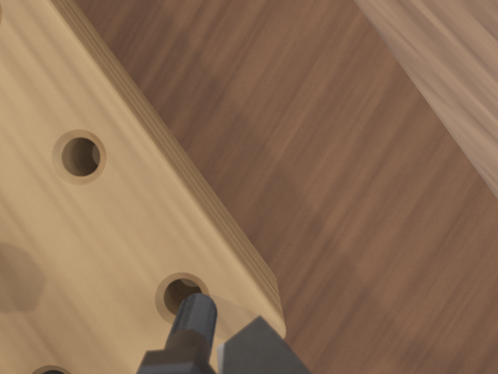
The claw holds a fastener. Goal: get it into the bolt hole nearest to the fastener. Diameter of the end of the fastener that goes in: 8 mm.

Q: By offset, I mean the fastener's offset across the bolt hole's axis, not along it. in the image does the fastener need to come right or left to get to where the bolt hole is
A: left
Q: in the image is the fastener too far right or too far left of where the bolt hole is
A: too far right
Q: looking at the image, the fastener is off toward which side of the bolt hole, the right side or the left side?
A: the right side
